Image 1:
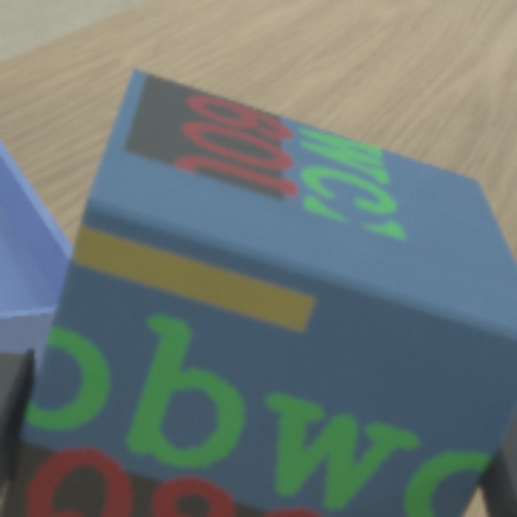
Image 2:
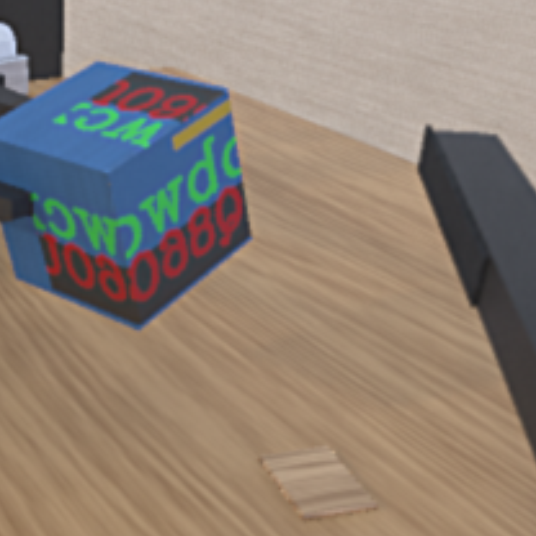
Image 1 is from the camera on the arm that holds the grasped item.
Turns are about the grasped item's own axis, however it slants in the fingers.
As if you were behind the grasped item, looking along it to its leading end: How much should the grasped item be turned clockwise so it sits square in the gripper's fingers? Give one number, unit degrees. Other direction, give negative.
-16
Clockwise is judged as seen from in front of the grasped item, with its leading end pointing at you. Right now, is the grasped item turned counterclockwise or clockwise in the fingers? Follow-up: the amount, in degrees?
counterclockwise, 16 degrees
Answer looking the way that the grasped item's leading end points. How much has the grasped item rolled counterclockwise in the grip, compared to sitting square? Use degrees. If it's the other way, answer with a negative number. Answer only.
-16
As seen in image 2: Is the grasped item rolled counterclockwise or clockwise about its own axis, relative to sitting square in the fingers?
counterclockwise
